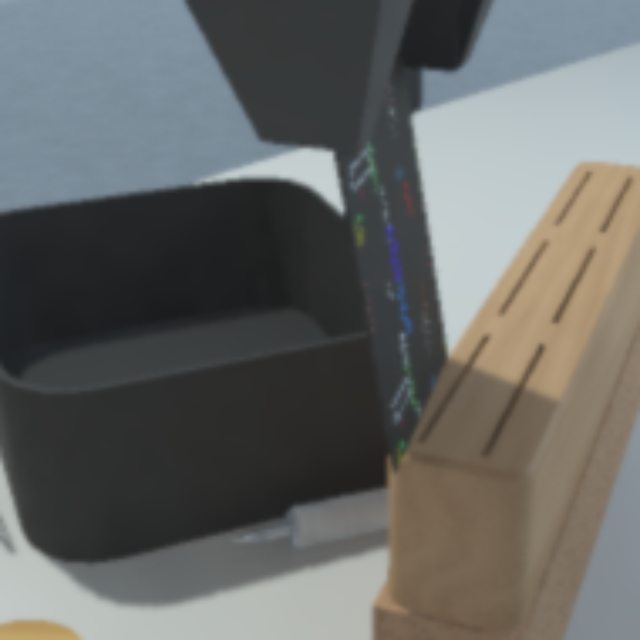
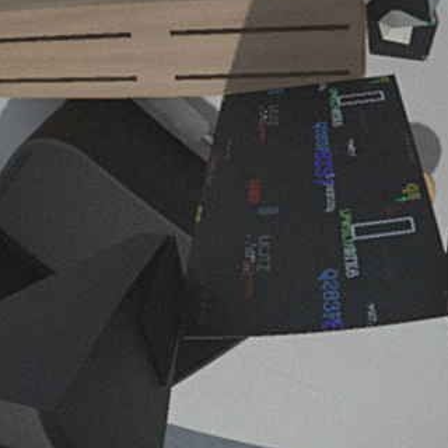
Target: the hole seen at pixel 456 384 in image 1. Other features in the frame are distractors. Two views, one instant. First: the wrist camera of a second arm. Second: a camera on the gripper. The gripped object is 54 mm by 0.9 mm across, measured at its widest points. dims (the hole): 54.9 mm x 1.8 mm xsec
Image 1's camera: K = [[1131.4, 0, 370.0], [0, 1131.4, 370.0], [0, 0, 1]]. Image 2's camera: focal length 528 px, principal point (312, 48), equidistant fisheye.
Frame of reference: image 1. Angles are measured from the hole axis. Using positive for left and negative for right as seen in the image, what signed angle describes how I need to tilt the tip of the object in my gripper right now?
10°
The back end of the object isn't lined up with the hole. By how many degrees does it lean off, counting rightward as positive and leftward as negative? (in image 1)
-10°
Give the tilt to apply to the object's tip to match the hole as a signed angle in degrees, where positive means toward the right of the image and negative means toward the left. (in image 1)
-10°
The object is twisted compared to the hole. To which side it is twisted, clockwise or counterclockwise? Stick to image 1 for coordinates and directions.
Counterclockwise
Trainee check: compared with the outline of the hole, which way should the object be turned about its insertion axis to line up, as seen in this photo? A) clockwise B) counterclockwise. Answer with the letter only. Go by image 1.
A
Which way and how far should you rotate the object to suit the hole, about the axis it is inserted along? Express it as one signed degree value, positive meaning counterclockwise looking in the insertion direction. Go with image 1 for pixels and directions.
-6°
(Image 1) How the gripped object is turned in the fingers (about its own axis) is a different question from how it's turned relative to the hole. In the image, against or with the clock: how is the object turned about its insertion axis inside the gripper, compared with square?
against the clock
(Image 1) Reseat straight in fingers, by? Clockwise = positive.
+6°
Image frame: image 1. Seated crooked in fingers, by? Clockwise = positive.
-6°
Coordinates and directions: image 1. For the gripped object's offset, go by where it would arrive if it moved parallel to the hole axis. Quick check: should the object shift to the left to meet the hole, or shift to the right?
It should shift to the right.
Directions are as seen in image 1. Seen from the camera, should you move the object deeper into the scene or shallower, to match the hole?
Deeper
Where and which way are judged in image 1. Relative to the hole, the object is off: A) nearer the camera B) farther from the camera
A
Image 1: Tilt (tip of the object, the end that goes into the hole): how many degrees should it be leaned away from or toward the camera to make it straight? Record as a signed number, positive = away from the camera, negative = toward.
3°
